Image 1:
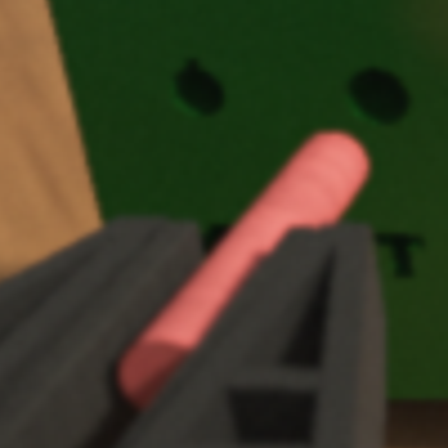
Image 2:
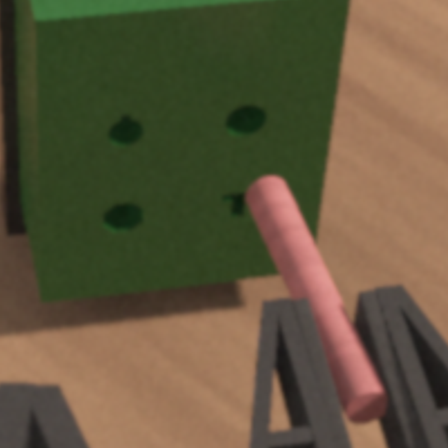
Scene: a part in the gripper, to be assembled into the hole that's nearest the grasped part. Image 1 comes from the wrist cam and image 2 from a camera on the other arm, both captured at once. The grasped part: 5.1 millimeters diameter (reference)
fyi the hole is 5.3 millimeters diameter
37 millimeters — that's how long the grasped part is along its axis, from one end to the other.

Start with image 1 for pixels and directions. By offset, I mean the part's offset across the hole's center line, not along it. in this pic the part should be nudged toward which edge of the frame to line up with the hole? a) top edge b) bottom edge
a

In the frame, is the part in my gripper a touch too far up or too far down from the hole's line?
down

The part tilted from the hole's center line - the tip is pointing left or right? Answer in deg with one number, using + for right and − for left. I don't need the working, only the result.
-4.9

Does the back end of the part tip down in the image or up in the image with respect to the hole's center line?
Up

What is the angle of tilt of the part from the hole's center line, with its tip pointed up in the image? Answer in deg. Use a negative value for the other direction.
-5.7

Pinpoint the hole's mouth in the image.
(378, 97)

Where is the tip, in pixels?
(333, 164)

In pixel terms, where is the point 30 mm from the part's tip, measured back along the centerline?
(208, 325)

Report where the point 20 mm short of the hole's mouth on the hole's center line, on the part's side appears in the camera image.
(295, 202)

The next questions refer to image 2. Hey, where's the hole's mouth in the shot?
(246, 120)

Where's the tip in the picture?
(266, 193)

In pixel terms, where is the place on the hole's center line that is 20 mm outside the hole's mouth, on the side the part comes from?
(280, 237)

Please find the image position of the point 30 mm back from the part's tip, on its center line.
(346, 362)

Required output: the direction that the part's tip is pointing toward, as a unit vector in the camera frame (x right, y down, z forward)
[-0.28, -0.71, 0.65]

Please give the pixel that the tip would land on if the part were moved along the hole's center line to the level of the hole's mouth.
(245, 124)

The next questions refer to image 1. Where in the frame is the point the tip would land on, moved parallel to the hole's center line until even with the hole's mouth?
(379, 104)
